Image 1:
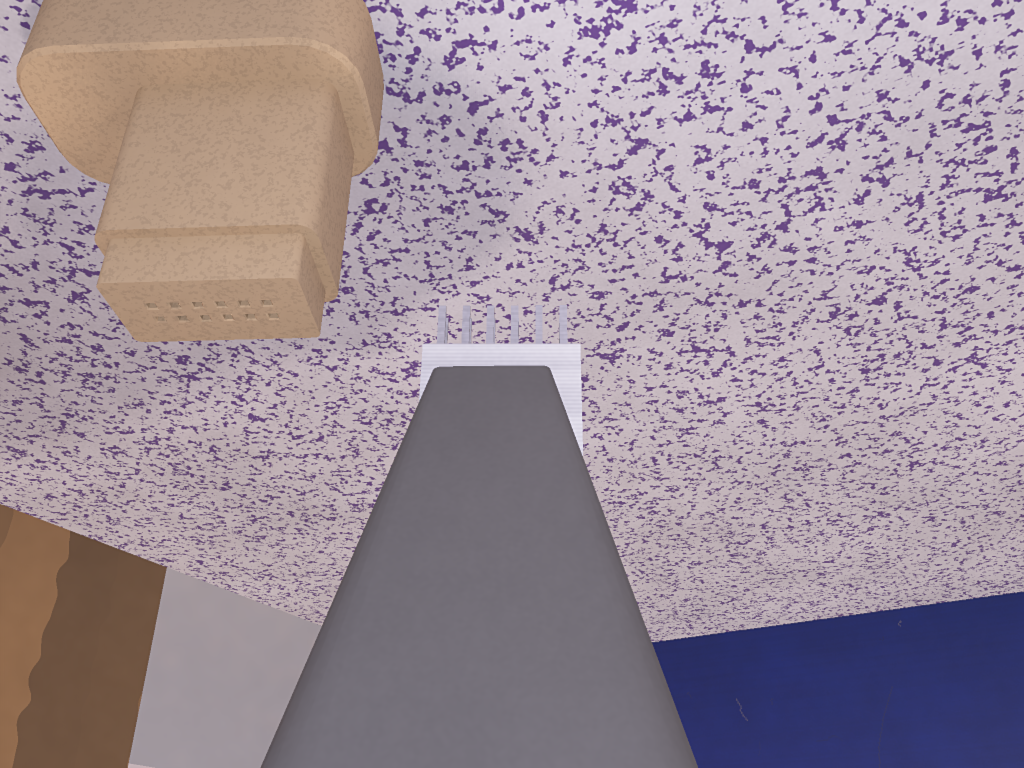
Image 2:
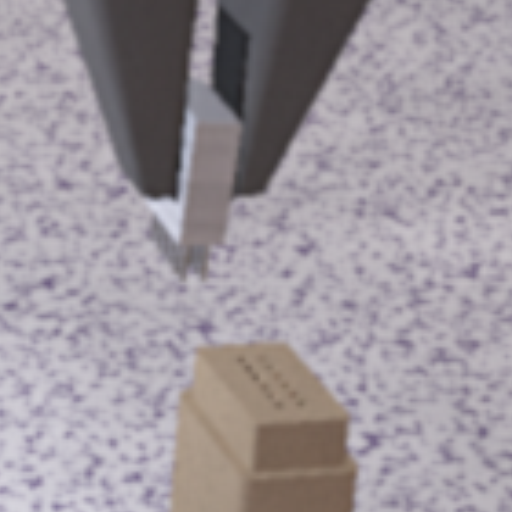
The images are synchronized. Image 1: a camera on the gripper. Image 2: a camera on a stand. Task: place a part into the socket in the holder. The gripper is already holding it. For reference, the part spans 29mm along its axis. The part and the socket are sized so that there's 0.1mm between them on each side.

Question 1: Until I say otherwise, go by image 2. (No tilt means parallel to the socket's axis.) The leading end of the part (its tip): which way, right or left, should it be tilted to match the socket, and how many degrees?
Right, 3°
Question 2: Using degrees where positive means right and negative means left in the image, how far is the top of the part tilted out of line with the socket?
3°
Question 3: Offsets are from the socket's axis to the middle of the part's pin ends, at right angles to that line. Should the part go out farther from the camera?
No
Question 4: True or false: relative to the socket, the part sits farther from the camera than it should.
True
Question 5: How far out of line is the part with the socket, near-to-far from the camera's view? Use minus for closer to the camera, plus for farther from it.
+40.8 mm
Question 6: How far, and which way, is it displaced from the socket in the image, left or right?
17.0 mm left
